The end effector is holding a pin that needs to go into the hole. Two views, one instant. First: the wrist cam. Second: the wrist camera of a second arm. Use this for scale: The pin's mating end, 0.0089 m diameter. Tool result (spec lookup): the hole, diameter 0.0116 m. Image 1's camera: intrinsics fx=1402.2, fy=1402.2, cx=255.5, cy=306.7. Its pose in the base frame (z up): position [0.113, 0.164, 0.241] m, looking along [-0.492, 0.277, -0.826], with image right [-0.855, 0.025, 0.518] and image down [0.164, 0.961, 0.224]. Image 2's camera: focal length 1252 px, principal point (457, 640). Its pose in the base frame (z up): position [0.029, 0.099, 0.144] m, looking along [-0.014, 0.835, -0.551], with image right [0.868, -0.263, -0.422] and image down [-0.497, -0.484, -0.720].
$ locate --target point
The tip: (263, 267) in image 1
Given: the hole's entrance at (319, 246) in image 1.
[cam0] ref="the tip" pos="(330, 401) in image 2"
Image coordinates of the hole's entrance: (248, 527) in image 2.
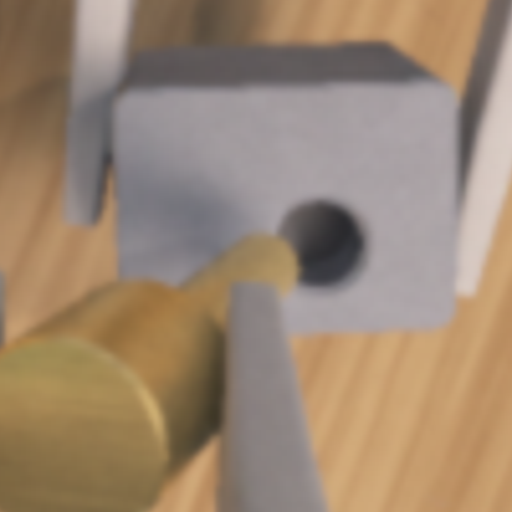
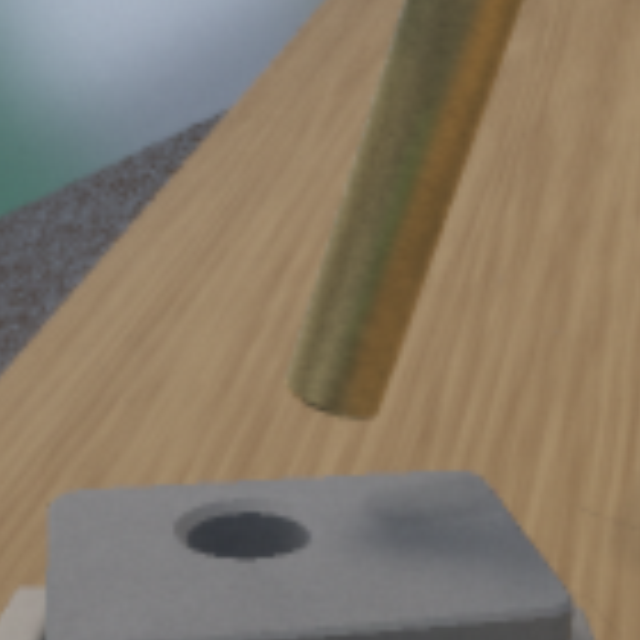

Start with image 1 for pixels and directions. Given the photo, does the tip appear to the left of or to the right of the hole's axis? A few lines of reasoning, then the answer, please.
Tip at (263, 267), hole at (319, 246)
Gap along the axis ≈ 12.1 mm
Pushed straight in, it lands at (259, 244)
Its miss has a component of 59.6 px left
Scale that way ≈ 7.78 px/mm
Offset = 59.6 / 7.78 = 7.7 mm
Final answer: left
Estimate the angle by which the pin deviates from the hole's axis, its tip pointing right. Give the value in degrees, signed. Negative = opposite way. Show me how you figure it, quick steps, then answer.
Tip at (263, 267)
50 mm back along its center line: (111, 399)
If it were straight, that would be at (290, 412)
The difference has a component of 178.2 px left
At about 11.61 px/mm, that's 178.2 / 11.61 = 15.3 mm
Its tail end leans asin(15.3 / 50) = 18° that way, so its tip points right
Final answer: +18
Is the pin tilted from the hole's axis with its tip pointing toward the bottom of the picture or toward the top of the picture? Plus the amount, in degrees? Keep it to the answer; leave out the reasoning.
down, 1°
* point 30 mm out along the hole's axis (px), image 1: (342, 311)
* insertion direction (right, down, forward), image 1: [-0.04, -0.28, 0.96]
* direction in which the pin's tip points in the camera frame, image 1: [0.27, -0.25, 0.93]
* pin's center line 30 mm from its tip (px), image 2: (445, 56)
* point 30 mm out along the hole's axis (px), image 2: (236, 191)
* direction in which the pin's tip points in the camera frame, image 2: [-0.35, 0.85, 0.40]
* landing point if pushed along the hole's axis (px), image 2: (330, 524)
